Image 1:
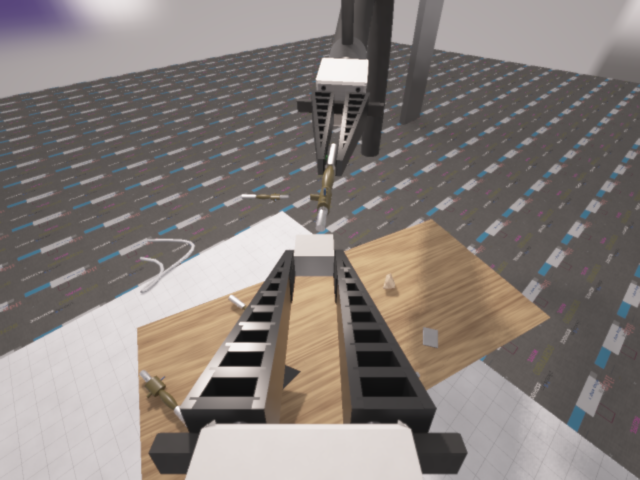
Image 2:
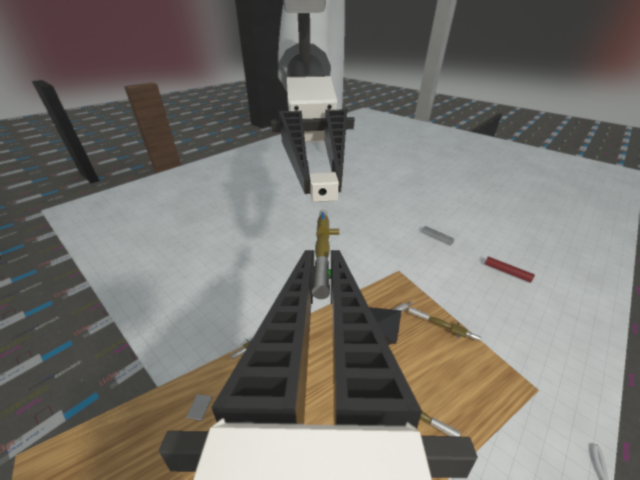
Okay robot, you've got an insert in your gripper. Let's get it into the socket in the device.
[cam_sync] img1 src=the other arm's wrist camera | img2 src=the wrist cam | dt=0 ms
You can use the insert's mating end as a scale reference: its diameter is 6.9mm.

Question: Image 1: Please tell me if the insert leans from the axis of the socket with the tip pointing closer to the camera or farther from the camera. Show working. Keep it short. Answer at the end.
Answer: Tip at (320, 228)
50 mm back along its center line: (328, 180)
If it were straight, that would be at (320, 187)
The difference has a component of 7.2 px closer to the camera
At about 1.08 px/mm, that's 7.2 / 1.08 = 6.7 mm
Its back end leans asin(6.7 / 50) = 8° that way, so its tip points farther from the camera
Answer: Farther

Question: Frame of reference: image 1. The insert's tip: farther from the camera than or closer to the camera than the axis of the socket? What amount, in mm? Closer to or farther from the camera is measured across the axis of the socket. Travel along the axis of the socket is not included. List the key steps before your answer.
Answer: Image 1: tip at (320, 228), socket at (317, 242)
Image 2: tip at (323, 213), socket at (322, 191)
Let g be the gap along the axis, d the offset away from image 1's camera, and s the offset to the right in image 1
s ≈ 1.6 mm
In image 1 it looks 9.4 mm out along the axis: 0.69 g - 0.72 d = 9.4
In image 2 it looks 16.1 mm out along the axis: 0.49 g + 0.86 d - 0.16 s = 16.1
Solving: g = 21.0 mm, d = 7.1 mm
Answer: 7.1 mm farther

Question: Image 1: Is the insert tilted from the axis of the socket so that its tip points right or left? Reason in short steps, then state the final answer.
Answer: Tip at (320, 228)
50 mm back along its center line: (328, 180)
If it were straight, that would be at (320, 187)
The difference has a component of 7.7 px right
At about 1.26 px/mm, that's 7.7 / 1.26 = 6.1 mm
Its back end leans asin(6.1 / 50) = 7° that way, so its tip points left
Answer: Left
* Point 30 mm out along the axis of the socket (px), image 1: (318, 211)
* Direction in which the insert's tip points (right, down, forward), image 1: [-0.12, 0.77, -0.62]
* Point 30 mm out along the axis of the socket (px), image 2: (327, 211)
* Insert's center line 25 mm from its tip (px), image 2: (323, 228)
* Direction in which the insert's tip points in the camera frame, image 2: [0.02, -0.51, 0.86]
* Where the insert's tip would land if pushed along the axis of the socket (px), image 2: (320, 199)
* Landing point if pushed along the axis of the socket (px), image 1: (320, 250)

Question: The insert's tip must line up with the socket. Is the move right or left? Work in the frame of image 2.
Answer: Right
